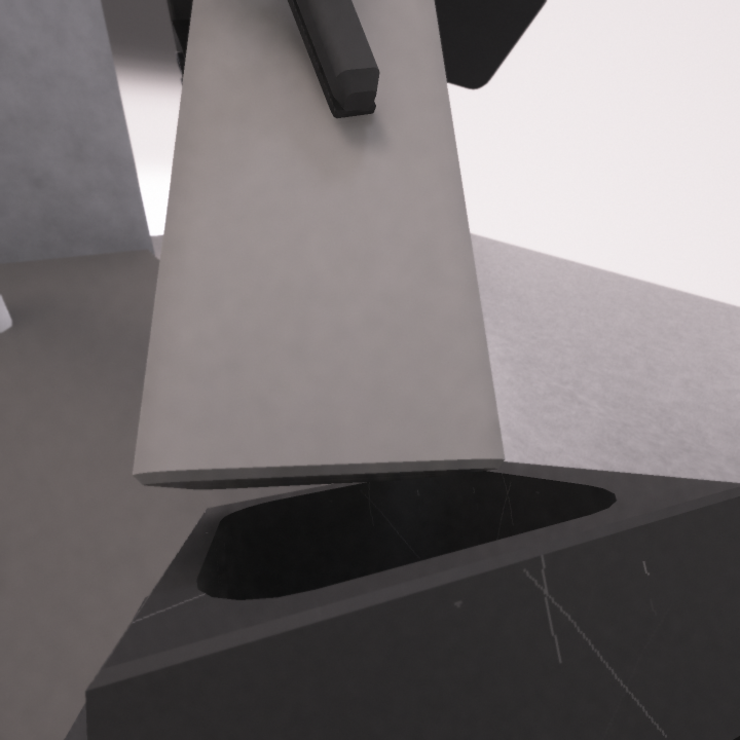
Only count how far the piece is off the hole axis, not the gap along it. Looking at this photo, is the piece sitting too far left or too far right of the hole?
It's sitting too far left.

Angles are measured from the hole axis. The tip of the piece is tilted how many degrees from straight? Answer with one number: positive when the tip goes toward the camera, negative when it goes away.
+9°

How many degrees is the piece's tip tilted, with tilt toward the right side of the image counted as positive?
-6°

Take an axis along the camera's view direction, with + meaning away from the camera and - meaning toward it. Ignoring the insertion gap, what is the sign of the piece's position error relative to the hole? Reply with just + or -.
-
